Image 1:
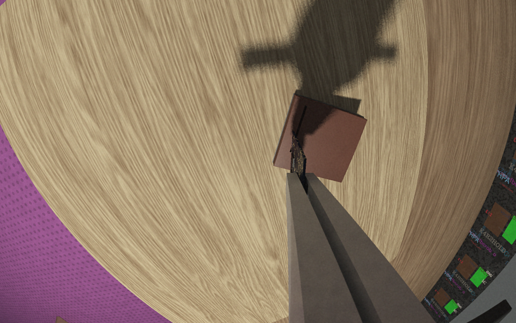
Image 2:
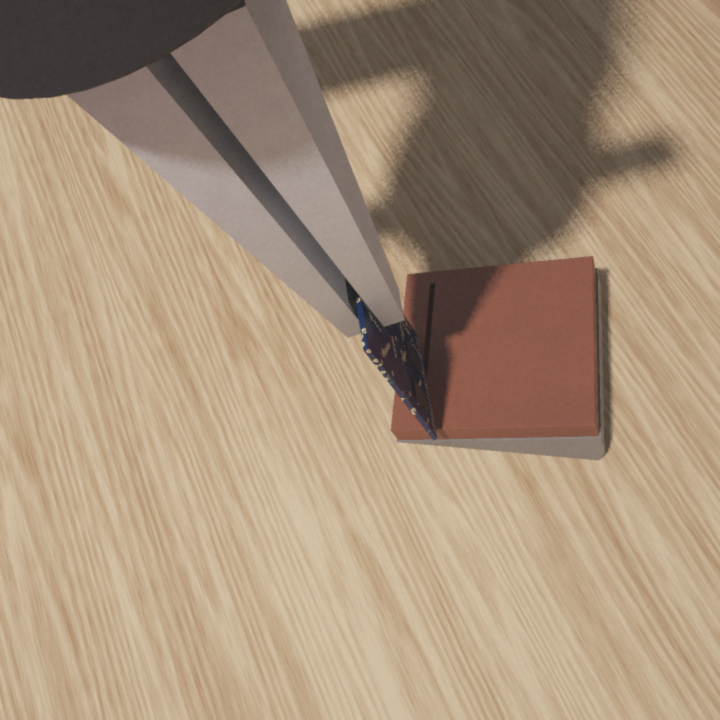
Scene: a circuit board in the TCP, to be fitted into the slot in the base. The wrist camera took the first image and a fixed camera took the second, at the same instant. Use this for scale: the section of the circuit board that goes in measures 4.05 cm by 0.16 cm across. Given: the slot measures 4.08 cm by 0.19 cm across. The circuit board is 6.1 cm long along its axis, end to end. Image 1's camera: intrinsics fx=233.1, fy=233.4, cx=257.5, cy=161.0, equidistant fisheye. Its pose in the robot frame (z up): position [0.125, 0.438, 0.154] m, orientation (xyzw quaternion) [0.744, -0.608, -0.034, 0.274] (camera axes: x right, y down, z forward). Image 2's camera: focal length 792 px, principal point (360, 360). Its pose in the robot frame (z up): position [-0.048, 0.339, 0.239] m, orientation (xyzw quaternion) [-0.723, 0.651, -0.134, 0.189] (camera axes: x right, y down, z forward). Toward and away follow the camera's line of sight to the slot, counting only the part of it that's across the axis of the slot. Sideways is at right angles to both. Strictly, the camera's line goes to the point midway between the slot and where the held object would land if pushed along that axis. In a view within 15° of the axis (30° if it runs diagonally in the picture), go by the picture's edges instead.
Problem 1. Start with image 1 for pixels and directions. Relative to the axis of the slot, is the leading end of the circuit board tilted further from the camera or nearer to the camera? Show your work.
If it were straight, the circuit board would be seen about 23° from end-on
It's seen about 21° from end-on
Its back end leans 23 - 21 = 2° nearer to the camera, so its leading end points further from the camera
Final answer: further

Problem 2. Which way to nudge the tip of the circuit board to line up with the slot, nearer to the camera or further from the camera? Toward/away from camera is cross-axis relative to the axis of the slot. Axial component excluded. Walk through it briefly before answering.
Image 1: leading end at (292, 154), slot at (298, 129)
Image 2: leading end at (425, 386), slot at (428, 332)
Let g be the gap along the axis, d the offset away from image 1's camera, and s the offset to the right in image 1
s ≈ -13.4 mm
In image 1 it looks 15.2 mm out along the axis: 0.31 g + 0.94 d + 0.11 s = 15.2
In image 2 it looks -15.2 mm out along the axis: 0.55 g - 0.82 d + 0.18 s = -15.2
Solving: g = 2.1 mm, d = 17.0 mm
Final answer: nearer

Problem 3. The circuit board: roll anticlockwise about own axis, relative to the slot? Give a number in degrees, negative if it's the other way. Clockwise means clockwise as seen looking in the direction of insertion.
15

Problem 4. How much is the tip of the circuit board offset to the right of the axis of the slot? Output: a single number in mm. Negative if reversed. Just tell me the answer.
-13.4

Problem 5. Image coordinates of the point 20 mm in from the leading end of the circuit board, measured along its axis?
(294, 164)

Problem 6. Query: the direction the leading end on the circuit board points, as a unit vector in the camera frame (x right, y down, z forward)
[0.03, -0.37, 0.93]

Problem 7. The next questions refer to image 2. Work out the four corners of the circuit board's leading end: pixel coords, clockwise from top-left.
(413, 338), (418, 336), (438, 438), (433, 440)

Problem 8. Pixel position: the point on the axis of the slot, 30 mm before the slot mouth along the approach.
(402, 287)

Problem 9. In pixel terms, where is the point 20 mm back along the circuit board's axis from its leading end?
(405, 358)

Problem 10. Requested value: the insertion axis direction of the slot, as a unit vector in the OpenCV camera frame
[0.34, 0.45, 0.82]

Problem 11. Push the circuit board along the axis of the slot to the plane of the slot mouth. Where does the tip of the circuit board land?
(426, 388)

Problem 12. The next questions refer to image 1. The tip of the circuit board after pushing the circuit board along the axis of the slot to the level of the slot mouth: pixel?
(291, 153)

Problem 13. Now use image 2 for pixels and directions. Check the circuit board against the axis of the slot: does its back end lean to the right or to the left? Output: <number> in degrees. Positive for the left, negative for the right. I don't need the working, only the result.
1
